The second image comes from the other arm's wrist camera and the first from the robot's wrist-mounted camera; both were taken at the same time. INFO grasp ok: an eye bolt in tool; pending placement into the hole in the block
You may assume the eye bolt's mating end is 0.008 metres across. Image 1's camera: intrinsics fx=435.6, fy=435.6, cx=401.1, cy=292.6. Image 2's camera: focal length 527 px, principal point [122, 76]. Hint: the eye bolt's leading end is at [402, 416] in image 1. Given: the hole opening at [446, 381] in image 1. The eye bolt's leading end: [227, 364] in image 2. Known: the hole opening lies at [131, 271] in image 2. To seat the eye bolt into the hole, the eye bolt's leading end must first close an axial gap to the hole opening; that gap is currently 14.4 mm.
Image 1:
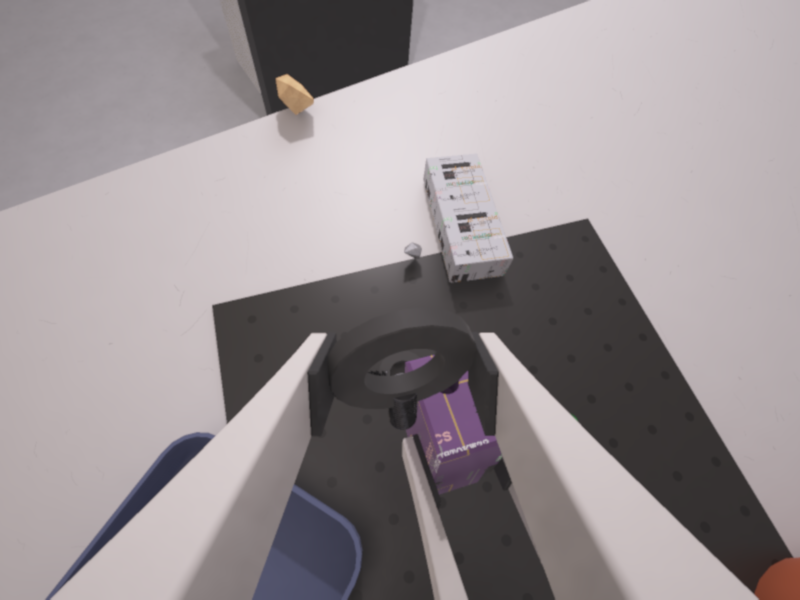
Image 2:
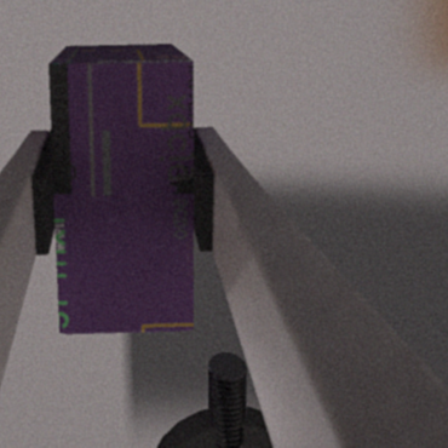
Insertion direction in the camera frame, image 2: [-0.02, -0.99, -0.15]
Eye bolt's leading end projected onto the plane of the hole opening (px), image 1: [401, 434]
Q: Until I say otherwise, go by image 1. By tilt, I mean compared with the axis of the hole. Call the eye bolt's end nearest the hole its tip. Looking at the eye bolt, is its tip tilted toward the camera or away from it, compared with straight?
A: toward
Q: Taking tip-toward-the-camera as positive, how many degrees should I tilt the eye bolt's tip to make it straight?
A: -3 degrees
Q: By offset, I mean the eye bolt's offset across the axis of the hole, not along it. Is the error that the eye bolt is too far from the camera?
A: No
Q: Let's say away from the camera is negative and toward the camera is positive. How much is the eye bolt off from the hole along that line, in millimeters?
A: +20 mm
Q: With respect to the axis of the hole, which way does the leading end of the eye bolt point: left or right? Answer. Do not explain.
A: Right
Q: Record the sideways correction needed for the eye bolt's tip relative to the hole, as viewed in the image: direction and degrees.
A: Left, 3°
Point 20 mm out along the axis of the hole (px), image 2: [133, 352]
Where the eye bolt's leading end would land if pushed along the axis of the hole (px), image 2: [228, 299]
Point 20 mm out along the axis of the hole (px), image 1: [454, 352]
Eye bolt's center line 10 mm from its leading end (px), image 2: [227, 406]
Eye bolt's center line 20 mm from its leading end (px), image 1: [402, 382]
